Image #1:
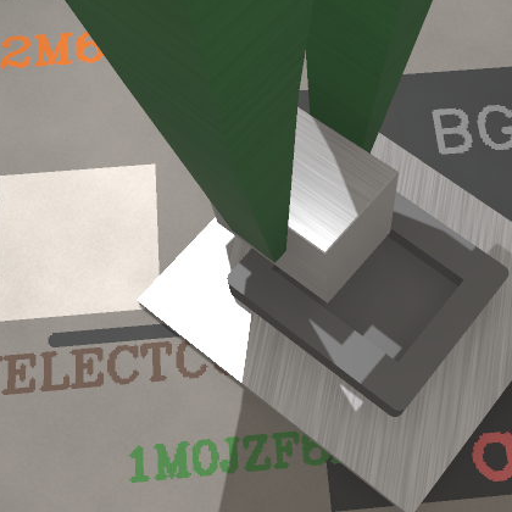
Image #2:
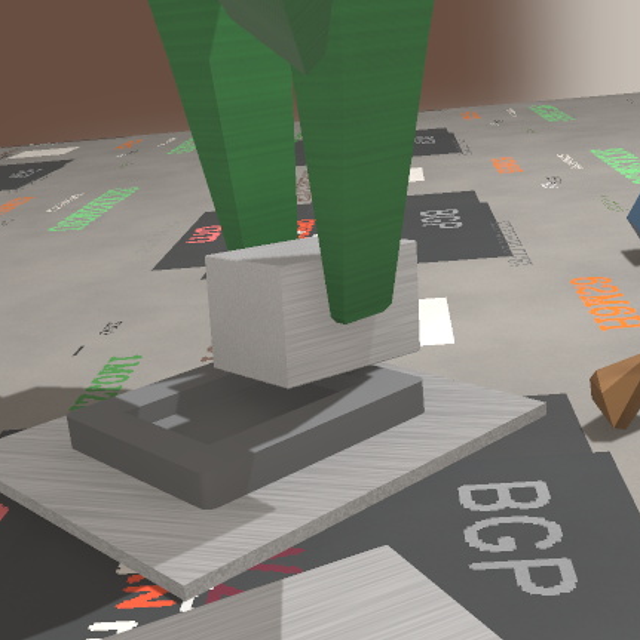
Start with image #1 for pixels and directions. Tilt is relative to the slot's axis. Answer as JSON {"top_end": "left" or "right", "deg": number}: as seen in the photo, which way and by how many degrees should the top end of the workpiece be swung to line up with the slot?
{"top_end": "right", "deg": 4}
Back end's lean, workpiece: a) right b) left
b
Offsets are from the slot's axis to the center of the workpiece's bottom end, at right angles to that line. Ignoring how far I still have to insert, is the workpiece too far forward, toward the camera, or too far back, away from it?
It's too far back.
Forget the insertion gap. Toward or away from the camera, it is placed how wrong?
Too far away from the camera
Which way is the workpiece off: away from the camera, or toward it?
away
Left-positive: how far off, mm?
20 mm
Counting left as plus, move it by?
-20 mm
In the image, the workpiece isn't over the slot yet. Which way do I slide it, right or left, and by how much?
Right, 20 mm
